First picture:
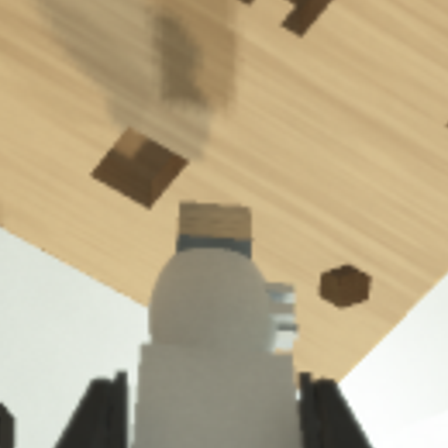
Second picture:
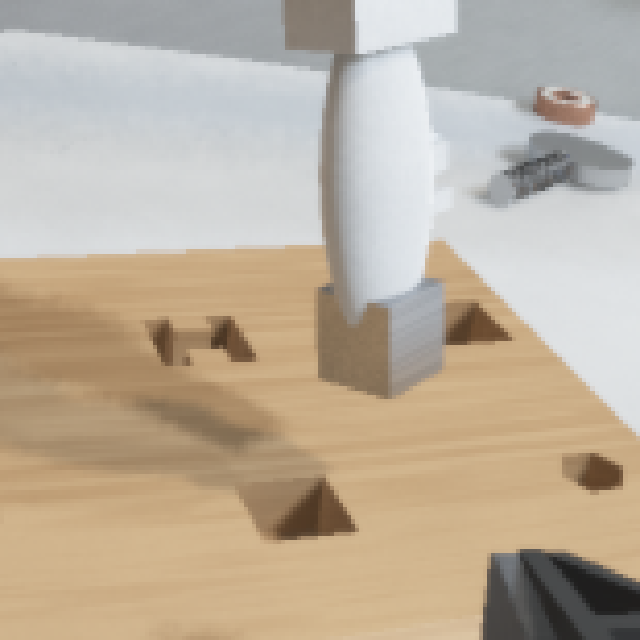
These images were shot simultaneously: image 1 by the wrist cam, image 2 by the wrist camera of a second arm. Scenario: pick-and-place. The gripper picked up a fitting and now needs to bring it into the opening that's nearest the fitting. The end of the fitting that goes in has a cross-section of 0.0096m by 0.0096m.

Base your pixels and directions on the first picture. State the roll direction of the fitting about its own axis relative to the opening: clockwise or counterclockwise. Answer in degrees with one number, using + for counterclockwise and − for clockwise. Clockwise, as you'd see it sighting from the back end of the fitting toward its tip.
30.3

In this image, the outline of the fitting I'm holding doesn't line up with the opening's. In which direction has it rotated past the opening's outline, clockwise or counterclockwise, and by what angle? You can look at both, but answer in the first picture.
Counterclockwise, 30.3°.

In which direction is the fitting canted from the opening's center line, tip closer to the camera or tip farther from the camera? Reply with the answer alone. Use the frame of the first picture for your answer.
farther

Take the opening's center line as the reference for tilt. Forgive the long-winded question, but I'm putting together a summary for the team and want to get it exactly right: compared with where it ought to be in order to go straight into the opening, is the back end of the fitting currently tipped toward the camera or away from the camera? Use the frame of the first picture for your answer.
Toward

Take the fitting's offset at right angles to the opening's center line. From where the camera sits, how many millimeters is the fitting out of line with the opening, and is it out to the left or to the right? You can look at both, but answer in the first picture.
11 mm, to the right

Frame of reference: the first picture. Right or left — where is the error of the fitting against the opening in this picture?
Right

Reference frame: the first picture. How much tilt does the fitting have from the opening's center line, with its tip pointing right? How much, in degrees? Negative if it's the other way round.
-0.1

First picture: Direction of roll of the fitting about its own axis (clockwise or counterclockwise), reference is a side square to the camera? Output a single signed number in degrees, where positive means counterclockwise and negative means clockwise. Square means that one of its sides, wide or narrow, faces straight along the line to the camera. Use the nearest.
-4.9
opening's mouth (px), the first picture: [139, 168]
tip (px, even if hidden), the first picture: [212, 234]
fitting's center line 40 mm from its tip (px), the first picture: [213, 406]
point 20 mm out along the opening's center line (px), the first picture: [130, 258]
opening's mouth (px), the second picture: [295, 508]
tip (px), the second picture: [381, 376]
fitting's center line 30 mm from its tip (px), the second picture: [375, 95]
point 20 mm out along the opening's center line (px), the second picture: [320, 341]
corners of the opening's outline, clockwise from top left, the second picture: [233, 484], [324, 475], [359, 532], [264, 543]
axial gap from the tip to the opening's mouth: 13 mm
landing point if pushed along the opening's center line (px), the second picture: [364, 474]
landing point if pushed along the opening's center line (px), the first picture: [212, 179]
